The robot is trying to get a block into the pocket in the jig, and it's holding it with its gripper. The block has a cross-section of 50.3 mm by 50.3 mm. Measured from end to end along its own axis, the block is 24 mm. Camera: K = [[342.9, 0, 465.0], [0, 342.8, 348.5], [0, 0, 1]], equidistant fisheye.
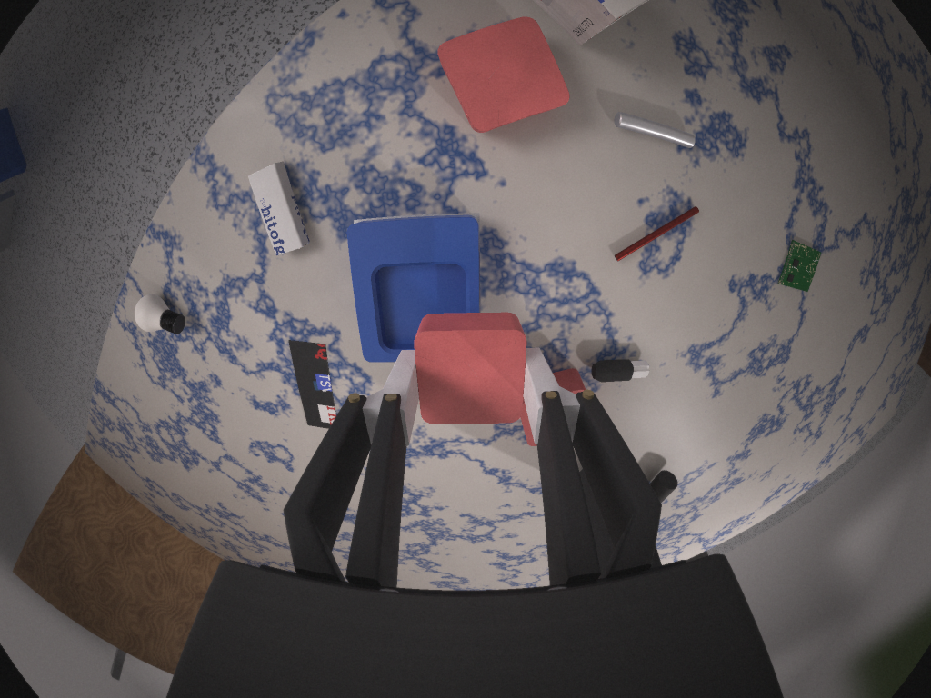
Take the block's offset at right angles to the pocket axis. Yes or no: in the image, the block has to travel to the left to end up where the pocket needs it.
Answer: Yes
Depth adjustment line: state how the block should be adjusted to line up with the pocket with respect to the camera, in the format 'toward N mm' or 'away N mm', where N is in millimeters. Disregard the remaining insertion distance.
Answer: toward 14.1 mm
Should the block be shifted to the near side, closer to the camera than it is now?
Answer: Yes
